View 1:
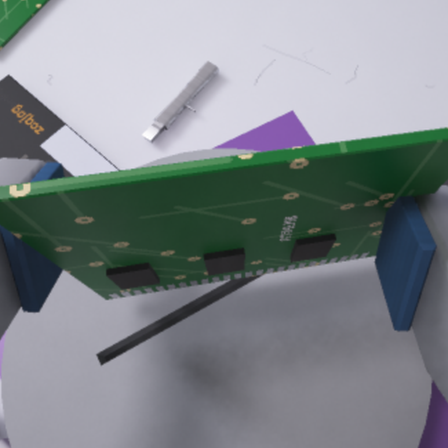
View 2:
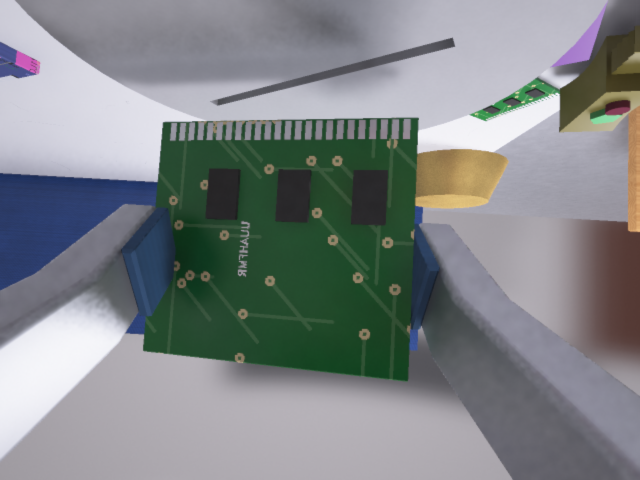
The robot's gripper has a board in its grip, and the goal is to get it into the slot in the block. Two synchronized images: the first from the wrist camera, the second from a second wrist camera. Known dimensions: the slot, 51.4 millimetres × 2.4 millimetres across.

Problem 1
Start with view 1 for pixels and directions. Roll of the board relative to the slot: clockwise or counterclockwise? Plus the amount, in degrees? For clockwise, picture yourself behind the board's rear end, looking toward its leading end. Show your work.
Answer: Across its leading end, its midline runs from (109, 295) to (370, 253)
Matched to the slot, that would run from (121, 341) to (352, 213)
So it's rolled about 20° clockwise
Answer: Clockwise, 20°
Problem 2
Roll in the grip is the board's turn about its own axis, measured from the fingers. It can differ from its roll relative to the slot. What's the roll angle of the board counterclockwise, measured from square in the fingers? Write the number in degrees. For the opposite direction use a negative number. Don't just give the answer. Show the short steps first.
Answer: Across its leading end, its midline runs from (109, 295) to (370, 253)
Square in the fingers, that would run from (111, 266) to (374, 280)
So it's rolled about 13° counterclockwise
Answer: 13
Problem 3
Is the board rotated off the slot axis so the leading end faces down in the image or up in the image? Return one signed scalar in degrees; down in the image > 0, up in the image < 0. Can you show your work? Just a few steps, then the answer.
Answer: Leading end at (244, 273)
30 mm back along its center line: (245, 218)
If it were straight, that would be at (245, 218)
The difference has a component of 0.0 px down in the image
At about 7.28 px/mm, that's 0.0 / 7.28 = 0.0 mm
Its rear end leans asin(0.0 / 30) = 0° that way
Answer: 0
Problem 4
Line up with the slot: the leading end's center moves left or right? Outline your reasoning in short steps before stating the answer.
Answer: Leading end at (244, 273), slot at (220, 292)
Gap along the axis ≈ 7.5 mm
Pushed straight in, it lands at (244, 282)
Its miss has a component of 23.8 px right
Scale that way ≈ 4.98 px/mm
Offset = 23.8 / 4.98 = 4.8 mm
Answer: Left
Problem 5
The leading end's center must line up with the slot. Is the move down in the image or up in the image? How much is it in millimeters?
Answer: Down, 2.1 mm
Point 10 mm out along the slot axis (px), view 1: (217, 281)
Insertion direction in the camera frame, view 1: [-0.06, 0.37, 0.93]
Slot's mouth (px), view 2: (309, 79)
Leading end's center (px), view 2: (283, 120)
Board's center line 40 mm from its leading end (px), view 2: (269, 330)
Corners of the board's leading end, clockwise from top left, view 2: (165, 121), (415, 116), (414, 120), (170, 124)
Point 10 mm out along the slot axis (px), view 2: (306, 130)
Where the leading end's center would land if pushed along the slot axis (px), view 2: (285, 83)
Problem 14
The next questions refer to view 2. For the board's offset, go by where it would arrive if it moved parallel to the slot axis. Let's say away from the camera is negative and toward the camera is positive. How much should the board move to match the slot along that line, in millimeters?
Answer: +2.6 mm
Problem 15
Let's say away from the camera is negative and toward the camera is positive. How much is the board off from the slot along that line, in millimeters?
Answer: -2.6 mm
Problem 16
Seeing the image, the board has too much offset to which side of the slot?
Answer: The left
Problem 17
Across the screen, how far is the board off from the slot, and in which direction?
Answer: 4.6 mm to the left
